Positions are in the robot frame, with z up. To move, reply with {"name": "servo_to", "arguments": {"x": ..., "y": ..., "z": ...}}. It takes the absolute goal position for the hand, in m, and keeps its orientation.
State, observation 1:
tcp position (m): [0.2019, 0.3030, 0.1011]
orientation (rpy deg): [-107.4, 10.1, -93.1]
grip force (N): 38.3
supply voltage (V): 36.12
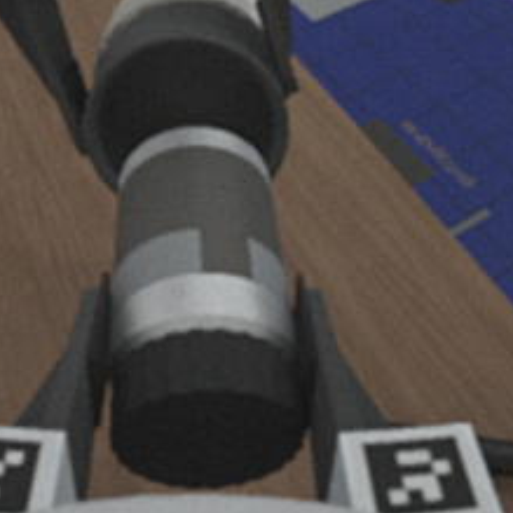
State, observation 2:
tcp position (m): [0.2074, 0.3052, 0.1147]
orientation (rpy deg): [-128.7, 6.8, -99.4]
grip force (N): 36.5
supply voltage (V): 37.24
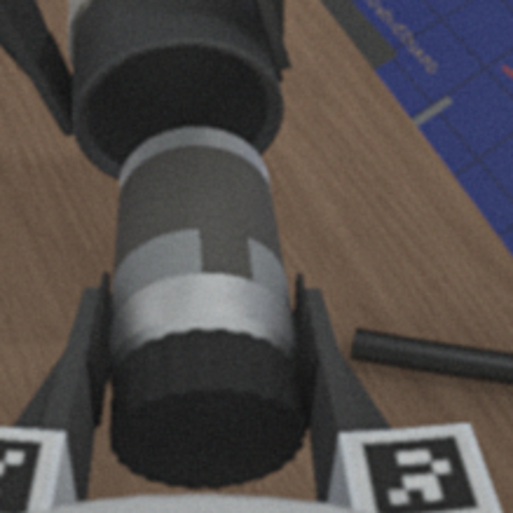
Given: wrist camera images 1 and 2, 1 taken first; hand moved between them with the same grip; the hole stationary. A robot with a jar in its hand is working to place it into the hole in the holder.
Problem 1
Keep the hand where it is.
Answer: {"name": "servo_to", "arguments": {"x": 0.2074, "y": 0.3052, "z": 0.1147}}
